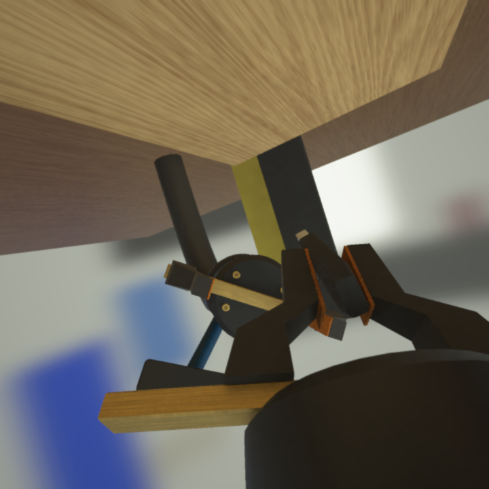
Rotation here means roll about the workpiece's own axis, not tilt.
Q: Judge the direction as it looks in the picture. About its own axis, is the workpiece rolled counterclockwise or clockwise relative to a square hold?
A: counterclockwise
